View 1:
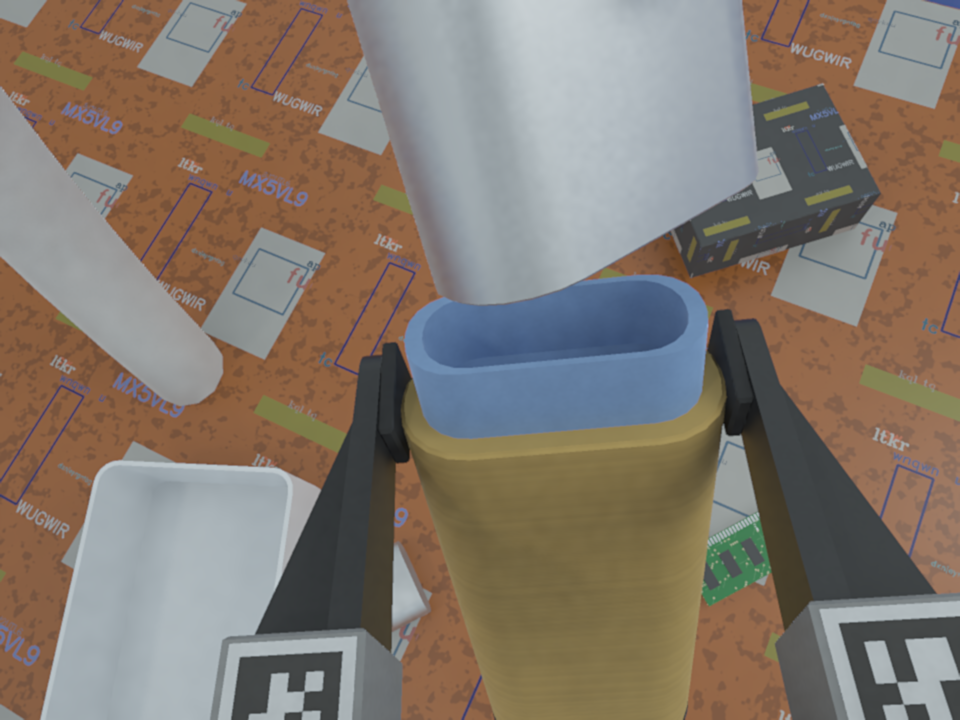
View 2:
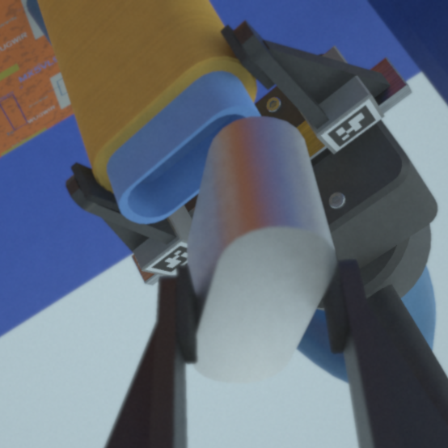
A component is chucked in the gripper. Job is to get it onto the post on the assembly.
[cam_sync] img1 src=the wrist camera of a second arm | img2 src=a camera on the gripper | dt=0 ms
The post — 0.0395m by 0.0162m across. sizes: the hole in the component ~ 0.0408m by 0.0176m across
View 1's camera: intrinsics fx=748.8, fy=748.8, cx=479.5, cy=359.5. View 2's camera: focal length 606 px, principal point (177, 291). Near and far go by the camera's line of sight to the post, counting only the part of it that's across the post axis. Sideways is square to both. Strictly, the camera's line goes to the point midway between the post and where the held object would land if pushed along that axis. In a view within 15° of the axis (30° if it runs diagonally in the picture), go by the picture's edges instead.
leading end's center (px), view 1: (602, 225)
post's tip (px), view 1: (552, 322)
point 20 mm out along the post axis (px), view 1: (539, 189)
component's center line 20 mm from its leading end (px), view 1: (566, 41)
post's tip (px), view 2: (190, 169)
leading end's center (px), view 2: (242, 203)
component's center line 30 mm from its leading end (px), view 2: (256, 309)
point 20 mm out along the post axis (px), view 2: (219, 233)
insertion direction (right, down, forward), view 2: [-0.30, -0.79, 0.53]
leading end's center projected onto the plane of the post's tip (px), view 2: (217, 155)
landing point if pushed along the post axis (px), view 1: (606, 327)
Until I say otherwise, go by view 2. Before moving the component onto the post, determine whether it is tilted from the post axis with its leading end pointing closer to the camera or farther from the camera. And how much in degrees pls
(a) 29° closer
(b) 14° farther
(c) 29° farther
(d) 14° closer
b
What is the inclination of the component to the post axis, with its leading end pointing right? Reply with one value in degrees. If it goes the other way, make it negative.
12
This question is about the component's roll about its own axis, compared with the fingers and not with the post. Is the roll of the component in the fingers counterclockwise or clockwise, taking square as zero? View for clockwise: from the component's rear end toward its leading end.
clockwise
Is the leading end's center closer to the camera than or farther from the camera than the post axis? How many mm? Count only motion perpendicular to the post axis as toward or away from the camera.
closer, 0.1 mm
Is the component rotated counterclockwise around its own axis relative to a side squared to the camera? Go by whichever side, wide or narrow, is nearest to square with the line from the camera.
no
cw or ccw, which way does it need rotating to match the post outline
cw
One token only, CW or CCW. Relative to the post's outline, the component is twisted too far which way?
CCW
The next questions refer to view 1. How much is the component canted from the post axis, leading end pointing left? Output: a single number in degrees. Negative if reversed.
-8
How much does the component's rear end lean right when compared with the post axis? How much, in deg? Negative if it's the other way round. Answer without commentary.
-8
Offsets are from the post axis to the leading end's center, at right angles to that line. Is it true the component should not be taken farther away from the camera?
No
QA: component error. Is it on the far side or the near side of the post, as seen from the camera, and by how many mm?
Near side, 1.8 mm
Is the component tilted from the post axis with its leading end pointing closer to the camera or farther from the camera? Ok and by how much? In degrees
closer, 17°
